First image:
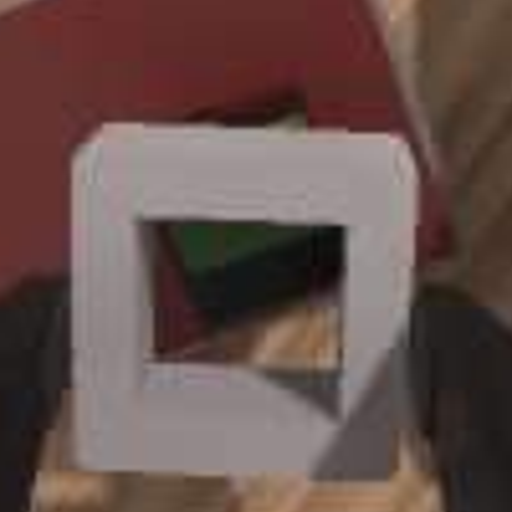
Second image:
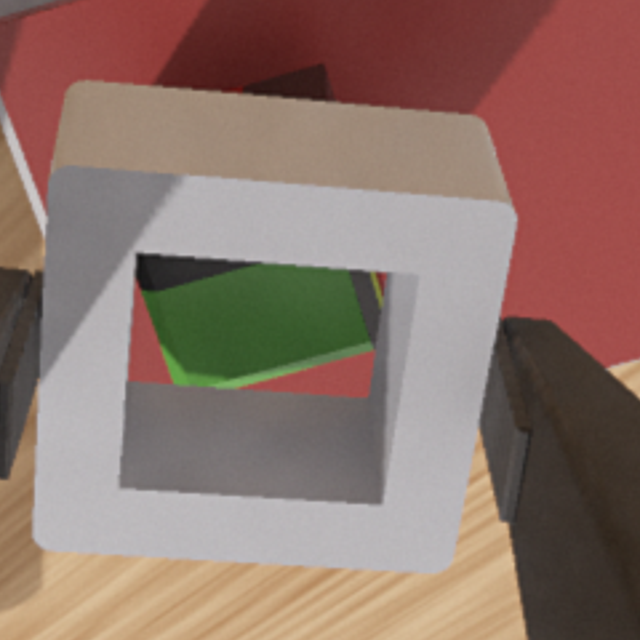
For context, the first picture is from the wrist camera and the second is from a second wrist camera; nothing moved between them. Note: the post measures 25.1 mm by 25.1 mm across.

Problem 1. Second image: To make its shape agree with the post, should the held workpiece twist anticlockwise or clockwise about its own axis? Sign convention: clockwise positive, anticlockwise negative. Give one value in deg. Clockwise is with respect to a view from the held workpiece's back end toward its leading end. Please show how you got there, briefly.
Across its leading end, its midline runs from (56, 268) to (458, 299)
Matched to the post, that would run from (69, 337) to (455, 229)
So it's rolled about 23° clockwise
Answer: -23
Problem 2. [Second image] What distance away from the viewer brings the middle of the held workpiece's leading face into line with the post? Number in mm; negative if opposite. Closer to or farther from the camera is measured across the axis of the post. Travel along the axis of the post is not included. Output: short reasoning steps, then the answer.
The second image: leading end at (260, 283), post at (253, 283)
The first image: leading end at (247, 277), post at (252, 240)
Let g be the gap along the axis, d the offset away from the second image's camera, and s the offset to the right in the second image
s ≈ 0.8 mm
In the second image it looks 0.1 mm out along the axis: 0.38 g + 0.93 d - 0.01 s = 0.1
In the first image it looks 5.2 mm out along the axis: 0.35 g - 0.93 d + 0.04 s = 5.2
Solving: g = 7.2 mm, d = -2.8 mm
Answer: 2.8
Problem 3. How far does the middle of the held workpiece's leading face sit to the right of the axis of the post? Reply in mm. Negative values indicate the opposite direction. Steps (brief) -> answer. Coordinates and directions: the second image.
Leading end at (260, 283), post at (253, 283)
Gap along the axis ≈ 7.2 mm
Pushed straight on, it lands at (261, 259)
Its miss has a component of 7.3 px to the right
Scale that way ≈ 9.12 px/mm
Offset = 7.3 / 9.12 = 0.8 mm
Answer: 0.8
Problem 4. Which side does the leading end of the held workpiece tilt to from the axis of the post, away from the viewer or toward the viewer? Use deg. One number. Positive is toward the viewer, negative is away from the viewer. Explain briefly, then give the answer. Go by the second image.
If it were straight, the held workpiece would be seen about 22° from end-on
It's seen about 29° from end-on
Its back end leans 29 - 22 = 7° away from the viewer, so its leading end points toward the viewer
Answer: 7
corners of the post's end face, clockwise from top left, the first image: (157, 200), (295, 150), (345, 279), (211, 326)
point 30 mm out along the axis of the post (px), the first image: (251, 326)
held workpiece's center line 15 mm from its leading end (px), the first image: (241, 309)
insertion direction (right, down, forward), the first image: [-0.03, -0.40, 0.92]
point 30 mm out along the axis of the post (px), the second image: (247, 402)
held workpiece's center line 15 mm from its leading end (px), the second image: (263, 356)
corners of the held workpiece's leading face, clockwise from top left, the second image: (65, 77), (490, 115), (429, 463), (48, 438)
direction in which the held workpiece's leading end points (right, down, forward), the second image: [-0.07, -0.50, 0.86]
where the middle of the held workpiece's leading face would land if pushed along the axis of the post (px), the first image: (247, 258)
